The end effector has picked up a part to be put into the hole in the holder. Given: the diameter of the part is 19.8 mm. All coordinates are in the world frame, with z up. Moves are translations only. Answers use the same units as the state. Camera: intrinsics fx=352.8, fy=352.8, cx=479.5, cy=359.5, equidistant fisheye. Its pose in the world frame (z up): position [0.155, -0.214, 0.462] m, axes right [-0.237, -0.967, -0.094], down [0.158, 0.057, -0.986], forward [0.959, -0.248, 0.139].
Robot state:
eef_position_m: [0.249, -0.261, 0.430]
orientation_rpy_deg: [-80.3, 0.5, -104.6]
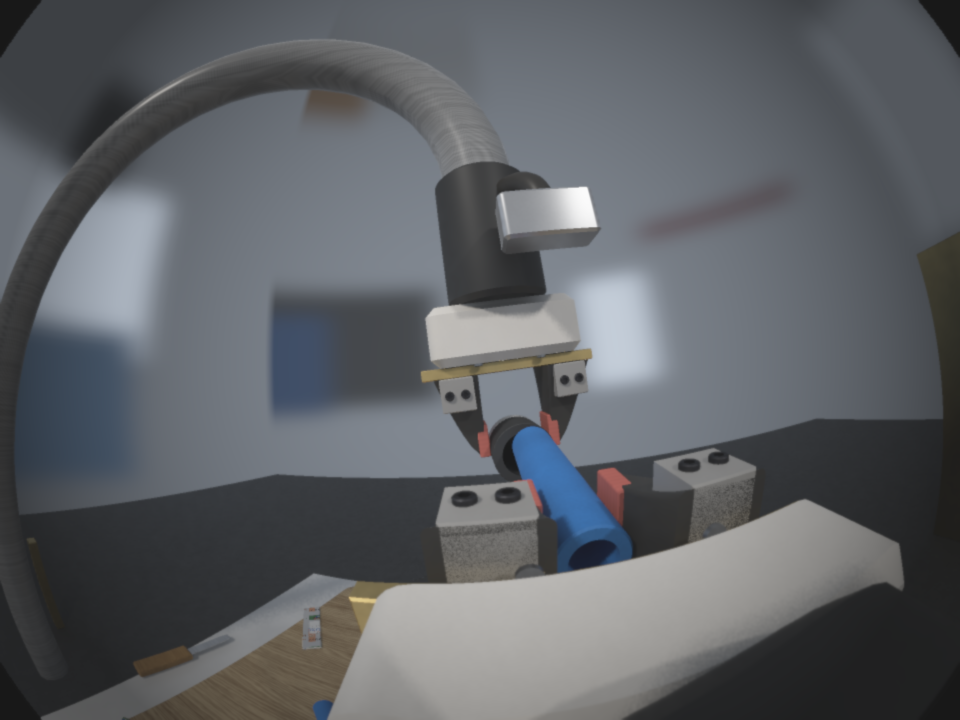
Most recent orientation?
[-80.3, 0.5, -104.6]
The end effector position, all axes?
[0.249, -0.261, 0.430]
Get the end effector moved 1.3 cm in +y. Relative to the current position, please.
[0.000, 0.013, 0.000]
